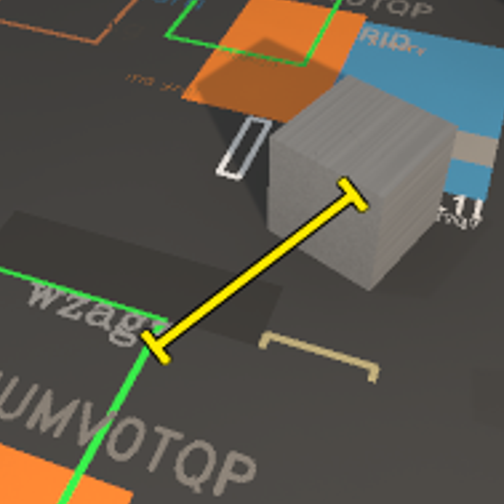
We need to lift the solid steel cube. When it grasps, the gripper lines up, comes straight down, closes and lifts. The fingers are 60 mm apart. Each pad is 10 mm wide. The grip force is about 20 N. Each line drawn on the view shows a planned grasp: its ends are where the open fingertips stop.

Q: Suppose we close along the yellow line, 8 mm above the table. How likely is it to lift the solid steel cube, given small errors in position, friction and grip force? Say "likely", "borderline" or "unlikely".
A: unlikely
